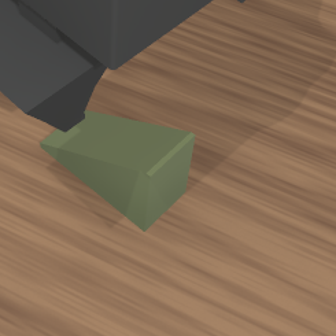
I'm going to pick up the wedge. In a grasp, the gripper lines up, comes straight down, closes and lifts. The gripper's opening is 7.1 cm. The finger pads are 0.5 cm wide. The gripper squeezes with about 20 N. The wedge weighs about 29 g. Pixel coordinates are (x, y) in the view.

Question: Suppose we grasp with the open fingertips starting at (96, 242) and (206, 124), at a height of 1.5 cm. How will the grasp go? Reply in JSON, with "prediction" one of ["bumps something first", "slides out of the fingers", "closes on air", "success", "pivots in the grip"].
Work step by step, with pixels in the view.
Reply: Way in: clear.
The fingers overlap it by 2.3 cm from their tips.
Width at the pads: 2.5 cm
Once gripped, the pads press on it head-on.
Weight: about 29 g
Center of mass: (127, 162), 1.4 cm horizontally from the middle of where it's gripped
The pads can hold that.
Answer: {"prediction": "success"}
